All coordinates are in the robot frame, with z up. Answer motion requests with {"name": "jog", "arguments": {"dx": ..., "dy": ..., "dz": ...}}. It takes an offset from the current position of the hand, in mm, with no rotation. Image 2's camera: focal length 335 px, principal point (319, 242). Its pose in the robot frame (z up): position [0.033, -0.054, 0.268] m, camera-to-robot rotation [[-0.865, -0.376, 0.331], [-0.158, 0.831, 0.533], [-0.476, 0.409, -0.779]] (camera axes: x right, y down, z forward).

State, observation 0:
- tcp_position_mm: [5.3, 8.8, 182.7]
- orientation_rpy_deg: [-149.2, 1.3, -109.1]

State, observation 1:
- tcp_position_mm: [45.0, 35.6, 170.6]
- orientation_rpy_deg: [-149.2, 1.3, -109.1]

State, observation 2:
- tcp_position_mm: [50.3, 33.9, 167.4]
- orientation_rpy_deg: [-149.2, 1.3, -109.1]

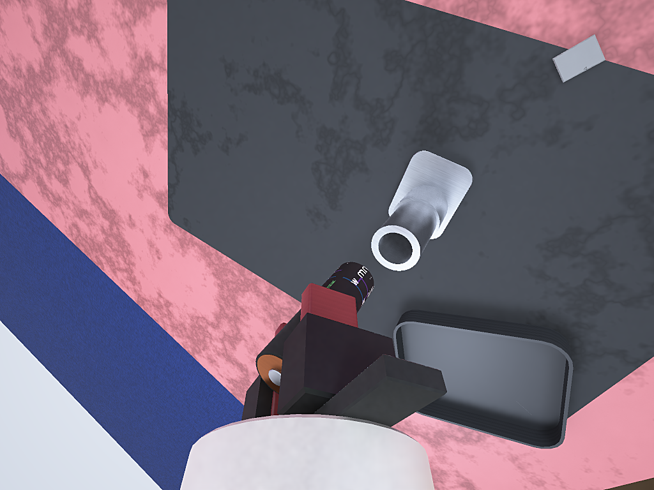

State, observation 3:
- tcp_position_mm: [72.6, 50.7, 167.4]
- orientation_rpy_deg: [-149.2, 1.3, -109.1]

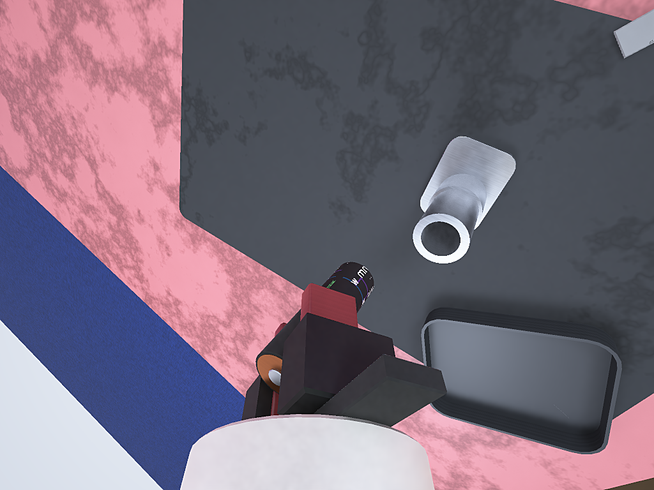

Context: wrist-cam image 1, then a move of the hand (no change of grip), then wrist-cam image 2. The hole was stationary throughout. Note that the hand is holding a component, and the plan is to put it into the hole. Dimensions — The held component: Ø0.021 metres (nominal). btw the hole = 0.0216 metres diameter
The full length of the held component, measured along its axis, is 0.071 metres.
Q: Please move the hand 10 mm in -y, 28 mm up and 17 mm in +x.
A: {"name": "jog", "arguments": {"dx": 17.0, "dy": -10.0, "dz": 28.0}}
